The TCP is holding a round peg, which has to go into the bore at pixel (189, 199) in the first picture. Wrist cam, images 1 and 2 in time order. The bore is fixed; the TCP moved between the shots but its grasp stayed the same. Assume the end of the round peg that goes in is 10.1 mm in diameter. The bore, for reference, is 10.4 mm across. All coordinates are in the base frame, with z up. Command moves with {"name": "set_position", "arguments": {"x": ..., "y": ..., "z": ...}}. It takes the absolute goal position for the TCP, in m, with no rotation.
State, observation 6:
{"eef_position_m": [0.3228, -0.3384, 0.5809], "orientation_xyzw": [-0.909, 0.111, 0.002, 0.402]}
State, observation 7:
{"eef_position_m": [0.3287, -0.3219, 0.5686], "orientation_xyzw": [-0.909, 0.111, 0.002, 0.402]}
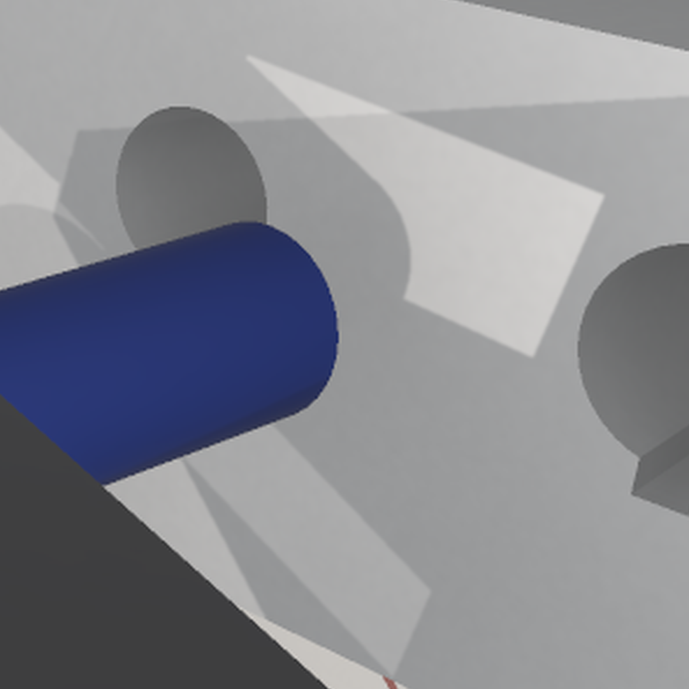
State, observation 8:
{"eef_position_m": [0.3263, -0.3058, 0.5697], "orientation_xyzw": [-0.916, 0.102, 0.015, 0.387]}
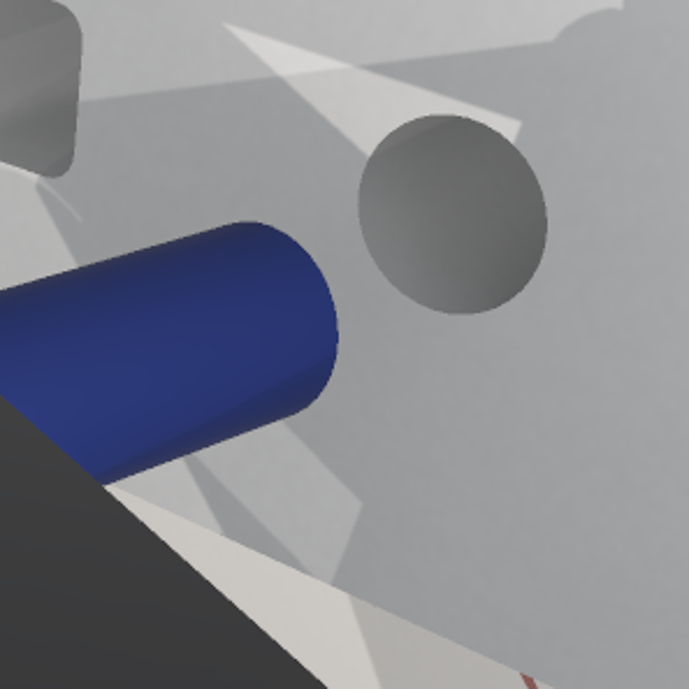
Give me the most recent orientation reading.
[-0.916, 0.102, 0.015, 0.387]
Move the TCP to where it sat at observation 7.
{"name": "set_position", "arguments": {"x": 0.3287, "y": -0.3219, "z": 0.5686}}
